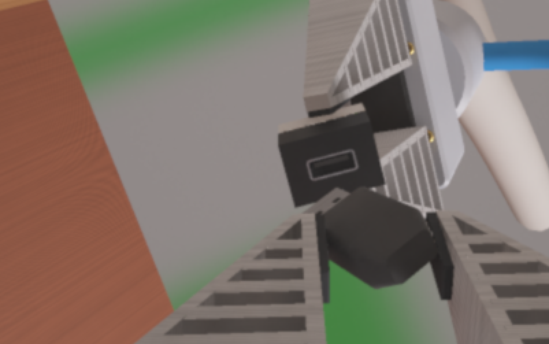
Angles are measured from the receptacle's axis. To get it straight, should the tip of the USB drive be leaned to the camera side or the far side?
Lean it 2° to the camera side.

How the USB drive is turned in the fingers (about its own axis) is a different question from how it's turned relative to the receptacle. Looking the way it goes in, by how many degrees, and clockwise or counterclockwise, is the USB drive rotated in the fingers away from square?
It's rotated 28° counterclockwise away from square.

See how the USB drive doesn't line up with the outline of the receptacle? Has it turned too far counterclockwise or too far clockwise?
counterclockwise

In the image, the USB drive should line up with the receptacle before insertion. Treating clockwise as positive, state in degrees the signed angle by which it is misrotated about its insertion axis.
-14°

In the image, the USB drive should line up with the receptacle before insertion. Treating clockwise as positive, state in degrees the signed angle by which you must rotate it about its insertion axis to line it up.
+14°

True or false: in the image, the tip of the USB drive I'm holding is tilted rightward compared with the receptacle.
False

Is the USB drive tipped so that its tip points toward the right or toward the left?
Its tip points toward the left.

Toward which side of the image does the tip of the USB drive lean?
Left

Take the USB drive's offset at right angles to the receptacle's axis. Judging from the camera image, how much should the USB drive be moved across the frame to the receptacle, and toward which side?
5 mm toward the right

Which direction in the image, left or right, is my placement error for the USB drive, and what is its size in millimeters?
Left, 5 mm

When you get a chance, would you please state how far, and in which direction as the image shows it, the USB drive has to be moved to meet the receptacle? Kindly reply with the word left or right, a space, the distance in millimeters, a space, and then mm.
right 5 mm

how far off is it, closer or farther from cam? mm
farther, 1 mm

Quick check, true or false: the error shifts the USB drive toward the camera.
False

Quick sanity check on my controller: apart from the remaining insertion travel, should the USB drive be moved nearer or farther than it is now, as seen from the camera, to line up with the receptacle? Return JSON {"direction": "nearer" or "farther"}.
{"direction": "nearer"}
